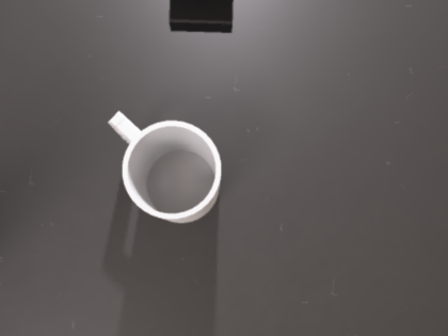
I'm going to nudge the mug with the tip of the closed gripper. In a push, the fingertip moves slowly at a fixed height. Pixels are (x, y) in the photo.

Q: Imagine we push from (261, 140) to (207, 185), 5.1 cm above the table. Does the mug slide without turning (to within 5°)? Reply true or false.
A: false
